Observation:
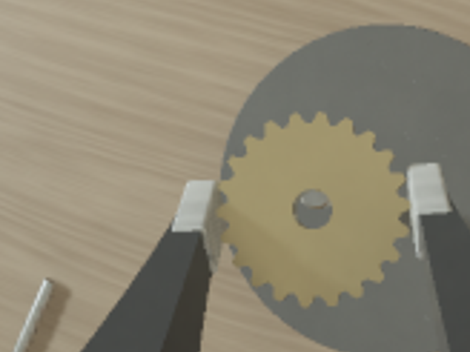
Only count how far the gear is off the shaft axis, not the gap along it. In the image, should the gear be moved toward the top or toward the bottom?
Top
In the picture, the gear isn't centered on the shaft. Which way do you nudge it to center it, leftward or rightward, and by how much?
Leftward, 1.3 mm
